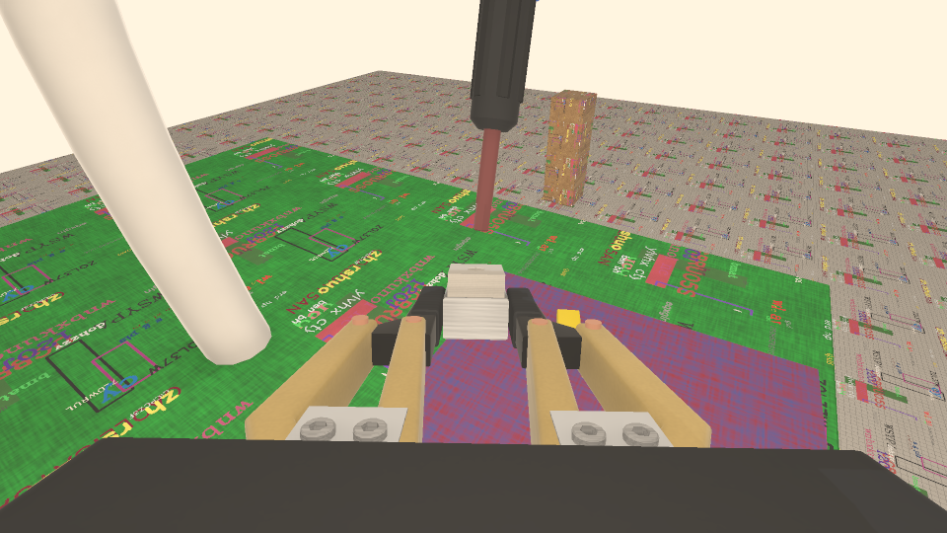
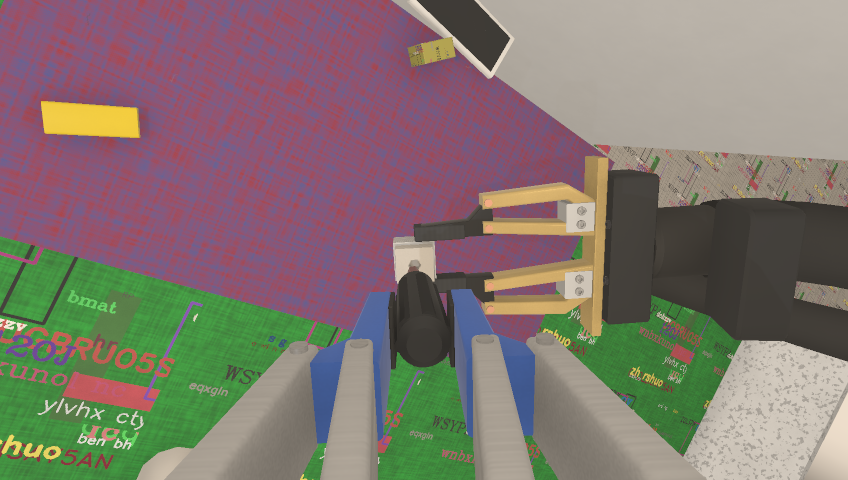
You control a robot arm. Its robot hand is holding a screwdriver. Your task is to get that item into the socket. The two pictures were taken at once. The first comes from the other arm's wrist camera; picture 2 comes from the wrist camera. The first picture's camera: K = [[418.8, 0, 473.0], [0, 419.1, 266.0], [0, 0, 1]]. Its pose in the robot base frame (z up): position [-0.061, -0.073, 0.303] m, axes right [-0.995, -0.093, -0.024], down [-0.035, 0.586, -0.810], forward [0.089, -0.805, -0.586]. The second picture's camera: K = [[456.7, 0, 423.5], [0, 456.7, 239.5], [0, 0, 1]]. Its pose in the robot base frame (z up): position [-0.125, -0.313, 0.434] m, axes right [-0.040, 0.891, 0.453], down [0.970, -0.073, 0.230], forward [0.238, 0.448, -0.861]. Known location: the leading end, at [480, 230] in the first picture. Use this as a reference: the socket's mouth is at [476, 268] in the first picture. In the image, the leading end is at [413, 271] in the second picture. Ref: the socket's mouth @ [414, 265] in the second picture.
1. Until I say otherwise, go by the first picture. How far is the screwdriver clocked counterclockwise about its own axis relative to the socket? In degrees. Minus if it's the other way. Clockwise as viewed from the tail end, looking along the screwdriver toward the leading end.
6

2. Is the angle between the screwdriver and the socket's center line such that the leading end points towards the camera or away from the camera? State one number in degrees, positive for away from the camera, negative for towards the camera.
2

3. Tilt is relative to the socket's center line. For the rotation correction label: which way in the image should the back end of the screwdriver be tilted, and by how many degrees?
Left, 5°

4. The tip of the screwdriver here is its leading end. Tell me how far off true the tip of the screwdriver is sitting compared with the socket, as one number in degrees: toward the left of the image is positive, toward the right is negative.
5°

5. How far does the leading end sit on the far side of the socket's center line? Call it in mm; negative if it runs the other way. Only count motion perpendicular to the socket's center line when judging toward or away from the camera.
0.8

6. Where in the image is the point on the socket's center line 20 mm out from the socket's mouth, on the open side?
[477, 216]

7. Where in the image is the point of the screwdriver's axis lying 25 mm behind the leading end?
[488, 162]

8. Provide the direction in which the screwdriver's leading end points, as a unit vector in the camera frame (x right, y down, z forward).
[-0.11, 0.97, 0.22]

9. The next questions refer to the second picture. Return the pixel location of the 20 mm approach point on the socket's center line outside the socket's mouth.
[414, 276]

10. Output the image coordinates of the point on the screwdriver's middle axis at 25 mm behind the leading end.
[414, 281]

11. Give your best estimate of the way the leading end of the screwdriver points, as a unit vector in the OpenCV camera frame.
[-0.06, -0.14, 0.99]

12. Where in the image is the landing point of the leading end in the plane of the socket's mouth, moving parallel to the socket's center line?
[413, 263]

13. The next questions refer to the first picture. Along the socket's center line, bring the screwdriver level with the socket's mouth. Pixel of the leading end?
[479, 268]

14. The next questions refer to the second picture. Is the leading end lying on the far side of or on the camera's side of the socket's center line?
camera's side

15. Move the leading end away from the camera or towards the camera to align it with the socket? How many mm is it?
1.3 mm away

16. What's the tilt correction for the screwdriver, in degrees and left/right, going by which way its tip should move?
2° right

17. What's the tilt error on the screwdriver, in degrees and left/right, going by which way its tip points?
2° left
